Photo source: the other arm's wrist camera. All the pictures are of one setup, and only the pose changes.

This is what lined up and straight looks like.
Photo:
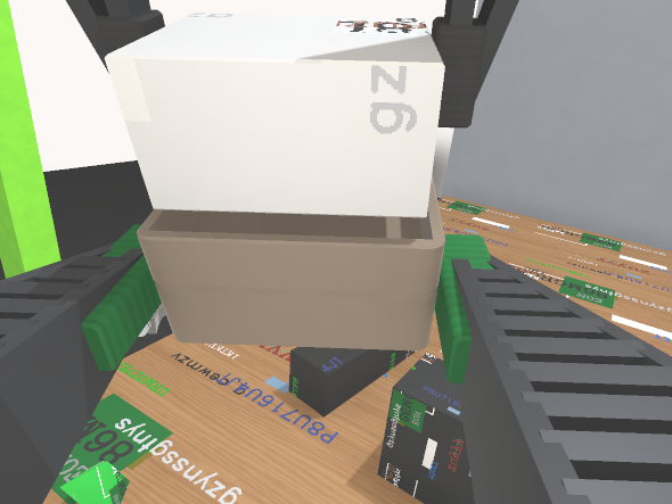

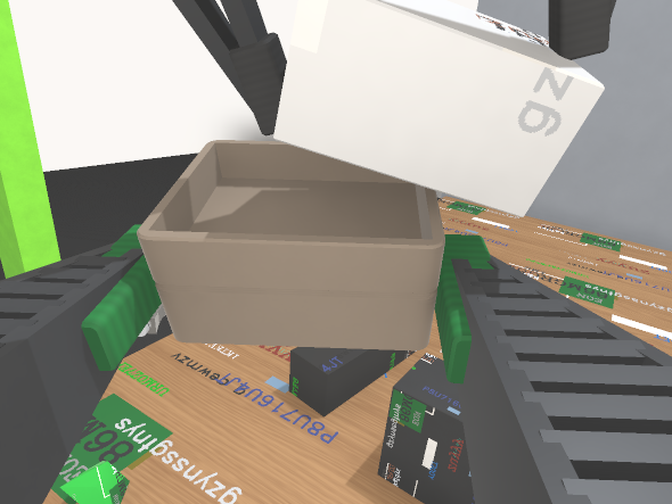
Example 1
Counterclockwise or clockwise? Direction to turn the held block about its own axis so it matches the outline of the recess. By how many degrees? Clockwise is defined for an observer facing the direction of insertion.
counterclockwise, 2°

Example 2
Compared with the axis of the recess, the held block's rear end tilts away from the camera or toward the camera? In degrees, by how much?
toward, 1°

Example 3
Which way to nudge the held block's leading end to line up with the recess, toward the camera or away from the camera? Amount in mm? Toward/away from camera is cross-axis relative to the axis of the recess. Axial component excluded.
toward, 5.0 mm
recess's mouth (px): (305, 182)
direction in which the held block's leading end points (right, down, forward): [-0.29, 0.74, 0.61]

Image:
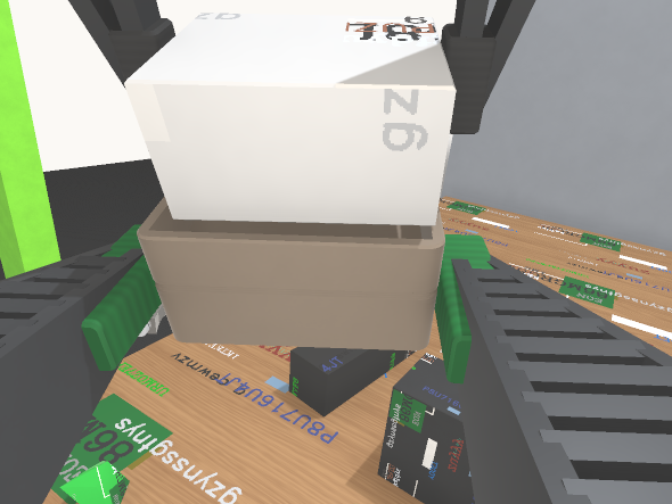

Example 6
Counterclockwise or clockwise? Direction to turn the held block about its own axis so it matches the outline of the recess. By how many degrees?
0°

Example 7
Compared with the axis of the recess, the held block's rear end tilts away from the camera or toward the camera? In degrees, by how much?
toward, 5°

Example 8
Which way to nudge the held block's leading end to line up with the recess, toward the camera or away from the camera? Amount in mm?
toward, 1.3 mm
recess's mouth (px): (305, 182)
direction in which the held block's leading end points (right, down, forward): [-0.01, 0.72, 0.69]

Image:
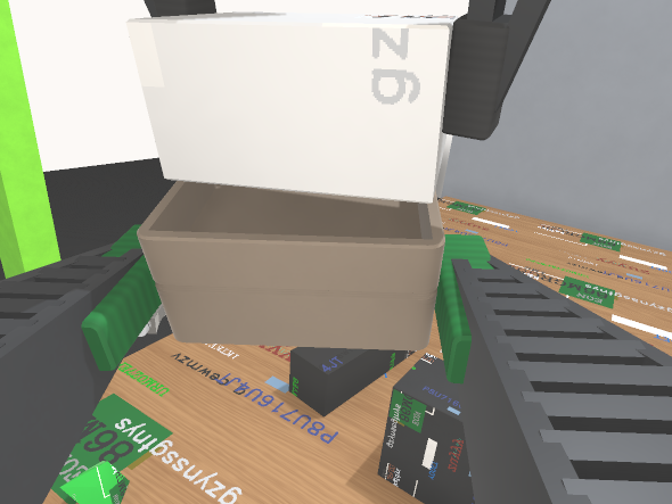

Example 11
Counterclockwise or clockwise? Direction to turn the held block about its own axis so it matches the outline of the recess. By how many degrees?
counterclockwise, 10°

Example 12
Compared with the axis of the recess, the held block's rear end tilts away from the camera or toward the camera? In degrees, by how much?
away, 6°
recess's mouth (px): (305, 182)
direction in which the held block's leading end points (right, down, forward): [-0.01, 0.84, 0.53]

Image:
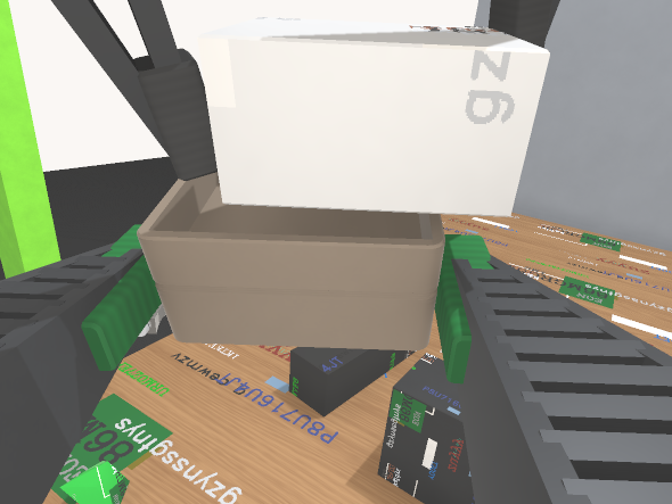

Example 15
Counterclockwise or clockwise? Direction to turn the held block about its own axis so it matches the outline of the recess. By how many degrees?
0°

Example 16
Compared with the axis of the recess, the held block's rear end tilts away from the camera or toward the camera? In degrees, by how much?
away, 5°

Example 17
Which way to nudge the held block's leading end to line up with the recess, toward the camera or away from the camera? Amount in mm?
away, 3.4 mm
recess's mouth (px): (305, 182)
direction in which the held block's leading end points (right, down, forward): [-0.04, 0.83, 0.55]

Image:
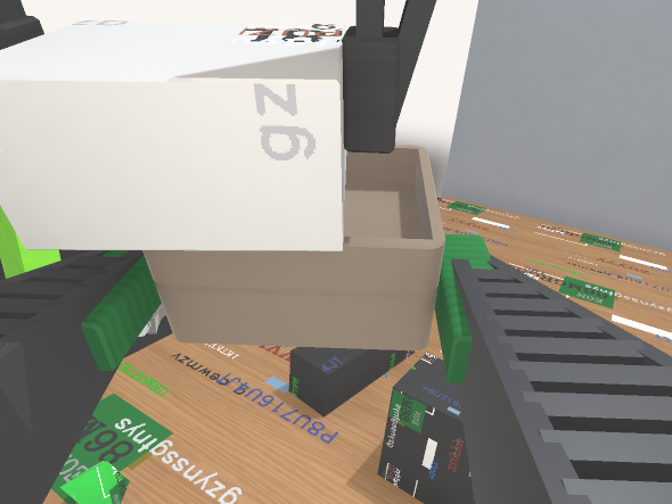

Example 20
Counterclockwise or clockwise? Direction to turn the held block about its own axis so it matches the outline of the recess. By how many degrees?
clockwise, 3°

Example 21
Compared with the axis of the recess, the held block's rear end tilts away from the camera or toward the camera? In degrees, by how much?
0°

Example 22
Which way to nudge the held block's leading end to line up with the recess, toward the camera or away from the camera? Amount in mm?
away, 7.1 mm
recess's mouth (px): (305, 182)
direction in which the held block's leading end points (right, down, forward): [-0.02, 0.78, 0.62]

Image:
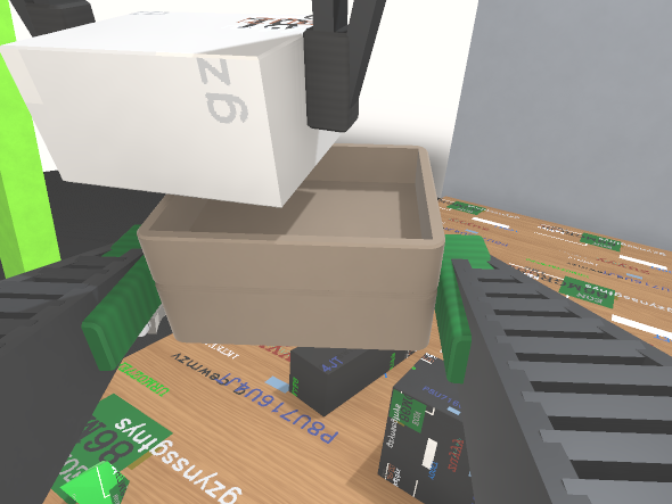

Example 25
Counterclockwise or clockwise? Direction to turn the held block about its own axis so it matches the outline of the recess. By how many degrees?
counterclockwise, 13°

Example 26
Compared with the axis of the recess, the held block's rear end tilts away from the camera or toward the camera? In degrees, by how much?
away, 1°

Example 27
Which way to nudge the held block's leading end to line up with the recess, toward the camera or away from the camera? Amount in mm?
toward, 11.1 mm
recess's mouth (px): (305, 182)
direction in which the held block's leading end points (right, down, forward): [0.02, 0.78, 0.62]

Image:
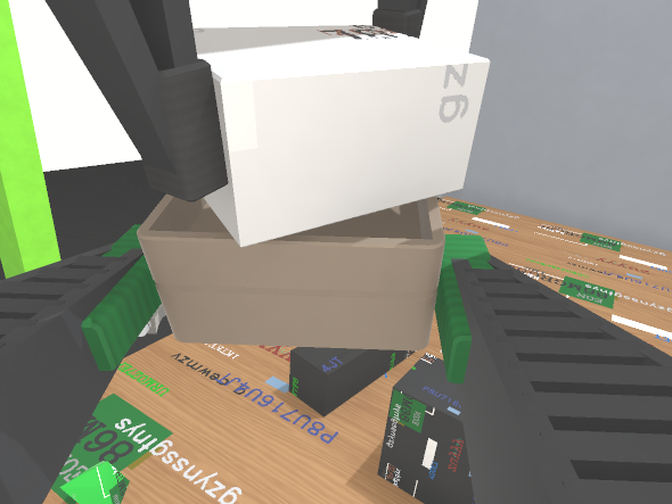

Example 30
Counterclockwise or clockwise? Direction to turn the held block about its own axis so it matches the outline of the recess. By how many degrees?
clockwise, 35°

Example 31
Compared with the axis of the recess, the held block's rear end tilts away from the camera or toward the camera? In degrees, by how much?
away, 2°

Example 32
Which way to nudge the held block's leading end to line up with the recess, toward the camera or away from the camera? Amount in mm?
away, 0.4 mm
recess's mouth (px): (305, 182)
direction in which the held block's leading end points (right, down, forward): [-0.07, 0.80, 0.60]
